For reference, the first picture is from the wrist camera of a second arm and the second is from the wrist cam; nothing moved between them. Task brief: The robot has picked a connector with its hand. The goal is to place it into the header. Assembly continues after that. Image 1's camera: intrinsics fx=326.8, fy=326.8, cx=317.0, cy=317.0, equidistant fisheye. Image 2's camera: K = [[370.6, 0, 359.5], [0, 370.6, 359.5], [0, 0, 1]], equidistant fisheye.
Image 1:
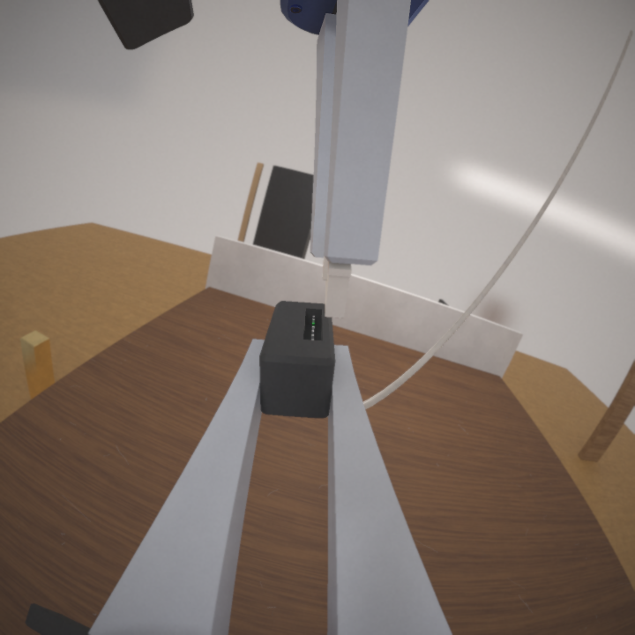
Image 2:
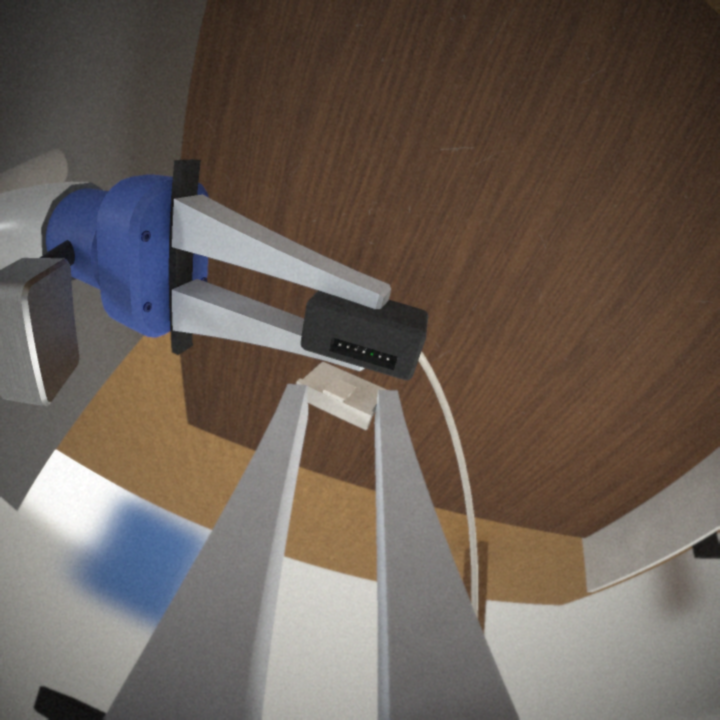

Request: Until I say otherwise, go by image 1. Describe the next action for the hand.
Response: Tilt the connector's rear end 11° to the far side, pivoting on its leading end. Shift the connector 5.8 mm left. Then slide it straight in.
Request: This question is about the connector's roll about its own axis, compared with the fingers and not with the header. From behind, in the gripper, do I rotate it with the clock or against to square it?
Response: against
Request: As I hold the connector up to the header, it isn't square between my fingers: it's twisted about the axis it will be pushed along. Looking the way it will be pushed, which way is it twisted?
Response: Clockwise
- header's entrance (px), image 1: (313, 322)
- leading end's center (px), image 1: (333, 296)
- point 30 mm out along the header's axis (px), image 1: (320, 232)
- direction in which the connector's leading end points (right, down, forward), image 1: [-0.07, 0.81, 0.58]
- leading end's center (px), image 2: (352, 381)
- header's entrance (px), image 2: (362, 353)
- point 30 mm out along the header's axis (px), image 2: (342, 402)
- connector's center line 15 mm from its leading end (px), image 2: (332, 403)
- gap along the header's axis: 9.9 mm
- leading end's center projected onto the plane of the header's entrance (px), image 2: (358, 366)
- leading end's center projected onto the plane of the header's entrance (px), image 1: (331, 324)
